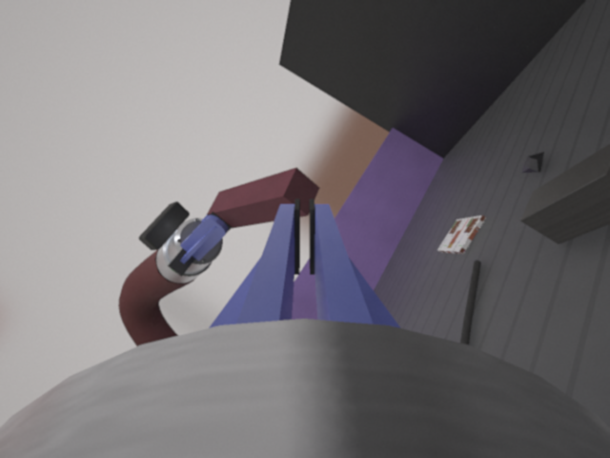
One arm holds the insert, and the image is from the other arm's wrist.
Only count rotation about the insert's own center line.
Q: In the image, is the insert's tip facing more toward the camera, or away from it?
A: Toward
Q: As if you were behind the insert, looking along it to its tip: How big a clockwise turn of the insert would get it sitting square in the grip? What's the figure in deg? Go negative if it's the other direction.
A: -12
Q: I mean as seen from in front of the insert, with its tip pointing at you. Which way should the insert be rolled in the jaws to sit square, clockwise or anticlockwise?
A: Clockwise
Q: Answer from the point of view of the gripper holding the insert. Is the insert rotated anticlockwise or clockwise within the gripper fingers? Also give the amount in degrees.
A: Clockwise, 12 degrees
